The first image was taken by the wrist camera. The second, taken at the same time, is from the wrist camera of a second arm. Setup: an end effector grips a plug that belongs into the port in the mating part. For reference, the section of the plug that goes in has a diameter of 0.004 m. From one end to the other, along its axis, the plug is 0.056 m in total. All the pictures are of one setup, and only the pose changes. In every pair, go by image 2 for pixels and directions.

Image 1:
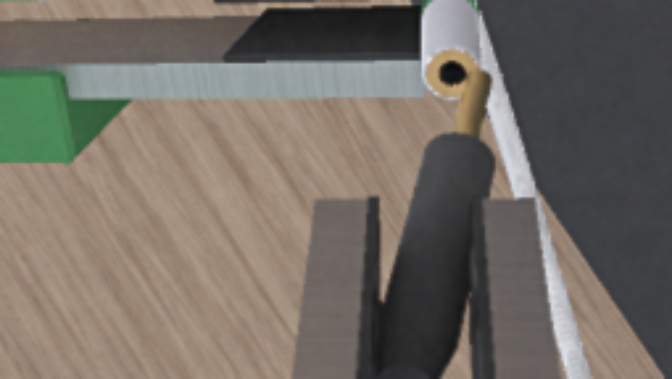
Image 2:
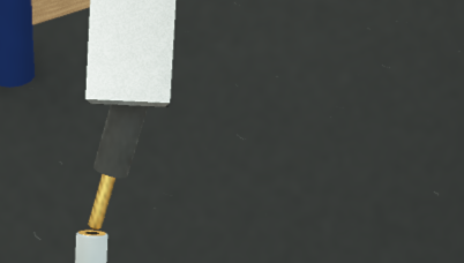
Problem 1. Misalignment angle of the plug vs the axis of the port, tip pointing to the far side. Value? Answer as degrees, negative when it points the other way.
12
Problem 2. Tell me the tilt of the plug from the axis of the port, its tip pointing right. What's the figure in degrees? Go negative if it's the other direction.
-12
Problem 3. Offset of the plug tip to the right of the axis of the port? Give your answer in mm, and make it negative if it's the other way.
1
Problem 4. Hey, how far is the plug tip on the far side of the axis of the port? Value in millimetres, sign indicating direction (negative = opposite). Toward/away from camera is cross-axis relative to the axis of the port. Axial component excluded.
4
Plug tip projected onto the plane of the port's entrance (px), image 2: (94, 230)

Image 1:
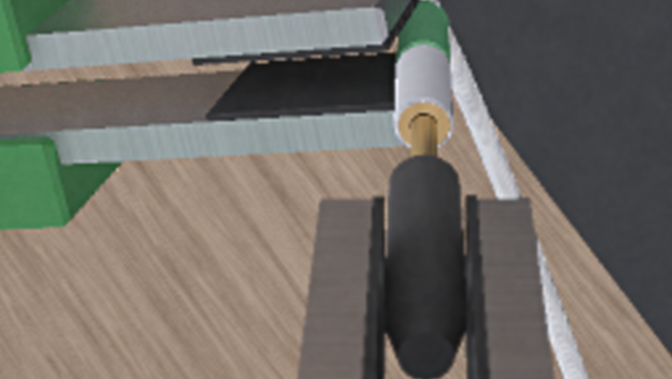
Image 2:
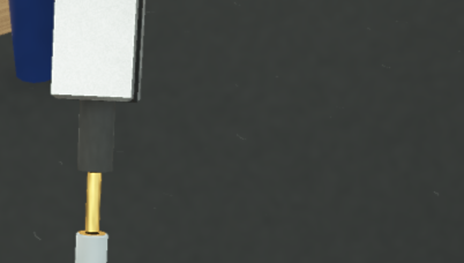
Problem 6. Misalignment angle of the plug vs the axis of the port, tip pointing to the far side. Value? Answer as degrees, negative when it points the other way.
0
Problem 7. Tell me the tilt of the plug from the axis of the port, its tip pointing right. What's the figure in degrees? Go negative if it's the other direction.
0
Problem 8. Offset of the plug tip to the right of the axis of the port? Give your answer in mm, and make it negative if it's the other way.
0
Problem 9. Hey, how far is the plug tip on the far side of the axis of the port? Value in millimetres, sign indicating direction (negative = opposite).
0
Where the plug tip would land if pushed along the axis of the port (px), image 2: (91, 233)

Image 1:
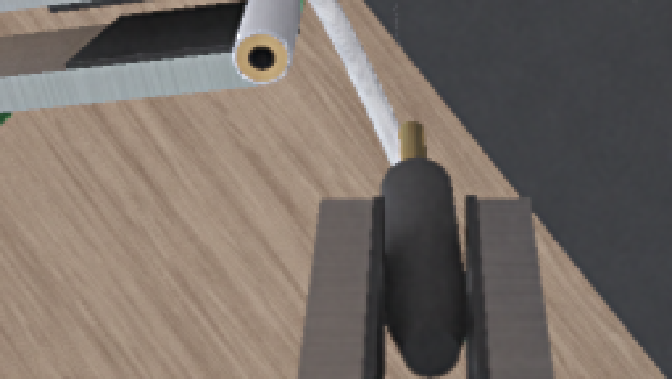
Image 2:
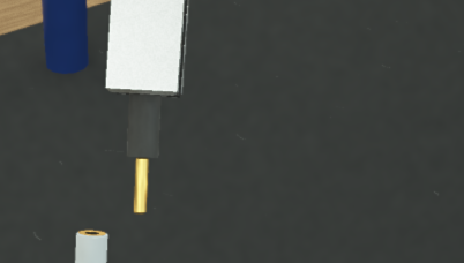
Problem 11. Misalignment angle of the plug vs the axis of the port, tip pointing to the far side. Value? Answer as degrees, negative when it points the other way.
-3
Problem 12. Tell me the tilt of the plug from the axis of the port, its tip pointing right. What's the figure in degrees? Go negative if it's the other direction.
0
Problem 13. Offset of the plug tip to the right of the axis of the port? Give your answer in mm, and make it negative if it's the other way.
14
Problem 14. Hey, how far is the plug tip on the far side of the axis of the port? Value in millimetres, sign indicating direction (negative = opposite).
21
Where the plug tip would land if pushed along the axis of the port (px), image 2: (139, 222)

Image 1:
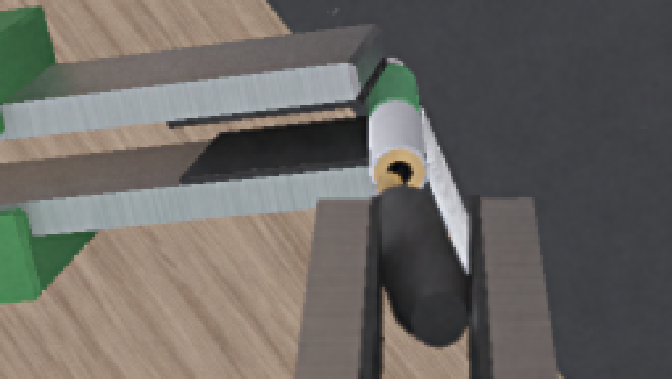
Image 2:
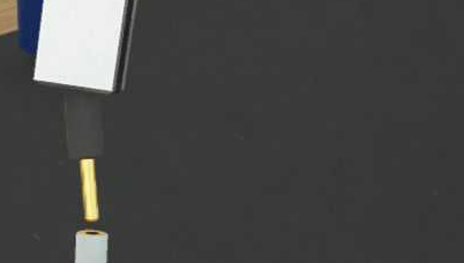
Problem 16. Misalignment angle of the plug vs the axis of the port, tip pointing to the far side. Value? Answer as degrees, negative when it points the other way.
-6
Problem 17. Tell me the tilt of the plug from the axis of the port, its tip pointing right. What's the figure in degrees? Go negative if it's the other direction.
8
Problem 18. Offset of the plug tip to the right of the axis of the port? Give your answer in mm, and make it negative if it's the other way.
0
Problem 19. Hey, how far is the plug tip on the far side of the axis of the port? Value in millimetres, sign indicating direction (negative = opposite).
-2
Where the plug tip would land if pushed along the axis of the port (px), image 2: (91, 234)

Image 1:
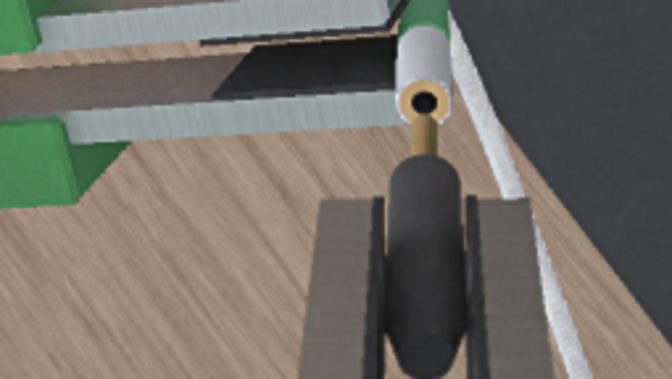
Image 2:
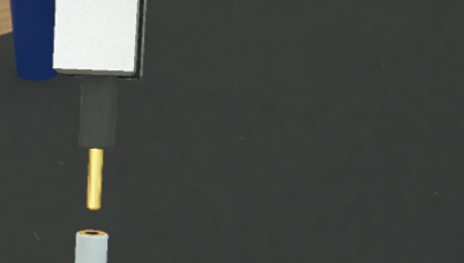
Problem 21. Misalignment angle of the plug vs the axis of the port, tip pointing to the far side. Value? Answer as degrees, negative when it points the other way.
0
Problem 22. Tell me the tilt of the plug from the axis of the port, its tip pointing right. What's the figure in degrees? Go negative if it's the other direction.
0
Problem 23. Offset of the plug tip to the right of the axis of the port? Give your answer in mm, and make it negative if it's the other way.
0
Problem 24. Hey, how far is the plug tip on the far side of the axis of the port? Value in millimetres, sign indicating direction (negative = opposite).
0
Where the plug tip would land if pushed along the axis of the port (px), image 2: (92, 233)
